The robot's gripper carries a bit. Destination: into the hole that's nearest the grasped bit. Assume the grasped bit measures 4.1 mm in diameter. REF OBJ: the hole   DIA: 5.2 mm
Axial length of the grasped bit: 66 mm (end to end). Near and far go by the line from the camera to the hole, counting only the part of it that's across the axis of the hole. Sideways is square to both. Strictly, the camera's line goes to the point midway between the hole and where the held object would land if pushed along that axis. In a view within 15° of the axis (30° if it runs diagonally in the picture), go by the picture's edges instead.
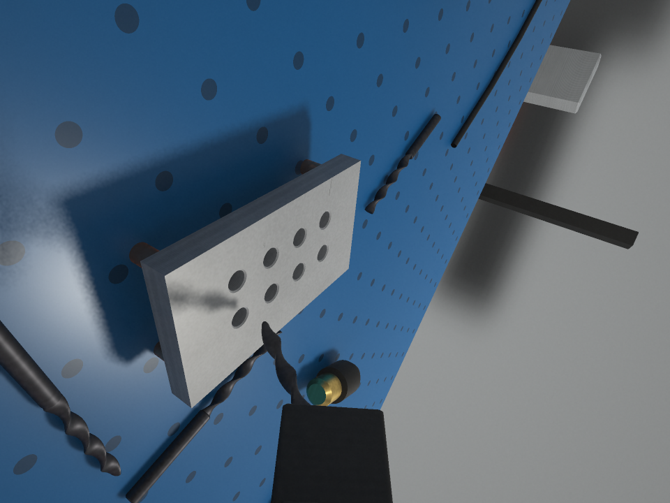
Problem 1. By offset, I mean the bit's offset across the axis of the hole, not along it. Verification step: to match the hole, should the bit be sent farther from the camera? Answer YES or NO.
NO
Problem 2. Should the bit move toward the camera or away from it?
toward
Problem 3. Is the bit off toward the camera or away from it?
away
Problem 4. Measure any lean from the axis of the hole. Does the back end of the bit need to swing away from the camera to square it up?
Yes
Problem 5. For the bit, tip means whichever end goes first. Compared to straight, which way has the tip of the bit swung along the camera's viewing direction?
Away from the camera
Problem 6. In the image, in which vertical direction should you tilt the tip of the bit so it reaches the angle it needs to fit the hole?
Down
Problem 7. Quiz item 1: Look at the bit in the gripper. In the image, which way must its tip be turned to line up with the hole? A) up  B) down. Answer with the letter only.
B
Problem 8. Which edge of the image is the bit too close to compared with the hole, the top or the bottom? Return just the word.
top
